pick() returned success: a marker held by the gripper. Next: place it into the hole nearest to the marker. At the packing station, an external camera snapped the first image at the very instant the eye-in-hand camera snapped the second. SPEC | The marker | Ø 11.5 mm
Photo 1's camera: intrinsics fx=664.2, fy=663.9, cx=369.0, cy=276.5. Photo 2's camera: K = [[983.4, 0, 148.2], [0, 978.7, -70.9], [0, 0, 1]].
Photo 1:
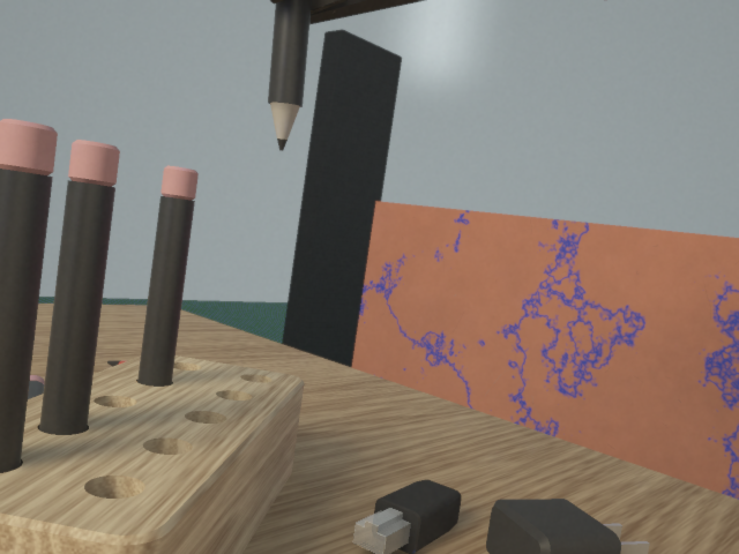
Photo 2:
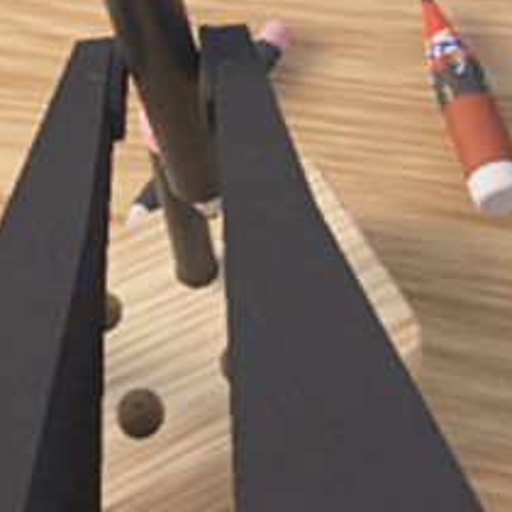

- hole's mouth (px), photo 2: [243, 362]

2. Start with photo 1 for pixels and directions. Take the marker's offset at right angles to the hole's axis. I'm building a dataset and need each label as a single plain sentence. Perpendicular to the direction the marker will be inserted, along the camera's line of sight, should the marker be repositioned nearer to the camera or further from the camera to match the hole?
It should be repositioned further from the camera.

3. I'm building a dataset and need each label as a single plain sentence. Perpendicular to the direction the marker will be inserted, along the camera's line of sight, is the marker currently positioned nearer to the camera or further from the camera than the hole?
It is positioned nearer to the camera.
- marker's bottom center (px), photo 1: [281, 150]
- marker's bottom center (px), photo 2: [214, 217]
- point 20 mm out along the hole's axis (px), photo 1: [241, 338]
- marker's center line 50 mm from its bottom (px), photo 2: [162, 56]
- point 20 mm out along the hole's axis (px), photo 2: [238, 329]
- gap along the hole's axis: 85 mm
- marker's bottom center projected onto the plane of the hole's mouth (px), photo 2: [243, 388]

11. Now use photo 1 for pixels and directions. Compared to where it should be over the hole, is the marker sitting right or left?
right

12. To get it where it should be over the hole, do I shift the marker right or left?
left
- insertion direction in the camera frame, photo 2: [0.13, 0.71, 0.69]

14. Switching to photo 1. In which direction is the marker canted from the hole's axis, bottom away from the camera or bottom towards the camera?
away

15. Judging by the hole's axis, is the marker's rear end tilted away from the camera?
no
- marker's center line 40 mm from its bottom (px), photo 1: [291, 26]

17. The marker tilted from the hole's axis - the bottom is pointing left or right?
right
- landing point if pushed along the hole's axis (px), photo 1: [247, 400]
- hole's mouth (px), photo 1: [234, 395]

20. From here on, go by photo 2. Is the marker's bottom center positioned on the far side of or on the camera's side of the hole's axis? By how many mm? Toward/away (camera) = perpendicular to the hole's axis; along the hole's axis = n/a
camera's side, 6 mm

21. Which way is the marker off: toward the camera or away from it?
Toward the camera, 6 mm.
